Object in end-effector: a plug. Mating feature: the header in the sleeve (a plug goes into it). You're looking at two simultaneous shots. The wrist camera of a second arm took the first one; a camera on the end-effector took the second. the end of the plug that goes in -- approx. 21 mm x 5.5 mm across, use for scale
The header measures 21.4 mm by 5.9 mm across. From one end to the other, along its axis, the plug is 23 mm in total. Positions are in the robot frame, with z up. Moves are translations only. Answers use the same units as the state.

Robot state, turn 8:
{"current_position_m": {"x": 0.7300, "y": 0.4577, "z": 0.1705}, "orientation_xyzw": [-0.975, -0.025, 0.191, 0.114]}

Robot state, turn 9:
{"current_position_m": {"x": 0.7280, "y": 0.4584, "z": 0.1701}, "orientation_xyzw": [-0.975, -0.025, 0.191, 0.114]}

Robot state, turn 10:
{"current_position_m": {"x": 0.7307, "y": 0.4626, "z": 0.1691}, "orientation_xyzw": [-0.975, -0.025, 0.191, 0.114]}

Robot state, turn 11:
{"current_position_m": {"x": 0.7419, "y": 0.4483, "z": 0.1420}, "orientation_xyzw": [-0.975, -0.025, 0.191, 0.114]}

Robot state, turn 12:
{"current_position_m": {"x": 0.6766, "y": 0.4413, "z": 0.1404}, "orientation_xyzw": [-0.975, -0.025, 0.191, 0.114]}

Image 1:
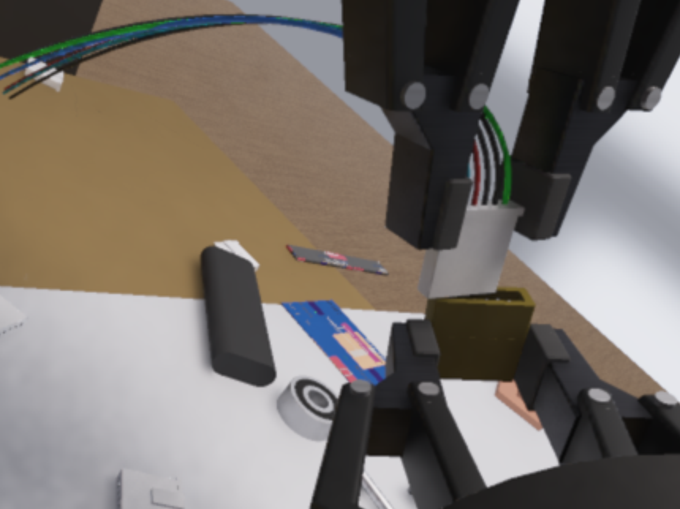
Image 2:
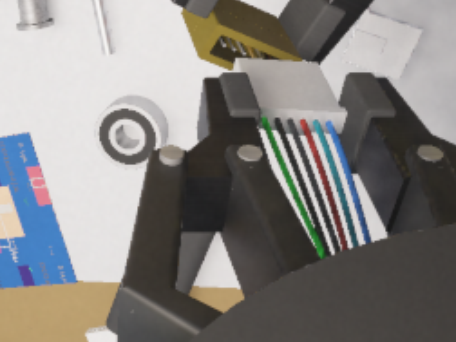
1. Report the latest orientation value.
[-0.975, -0.025, 0.191, 0.114]
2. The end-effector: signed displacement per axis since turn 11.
{"x": -0.0653, "y": -0.0070, "z": -0.0016}
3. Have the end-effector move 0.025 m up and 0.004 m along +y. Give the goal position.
{"x": 0.6766, "y": 0.4453, "z": 0.1654}
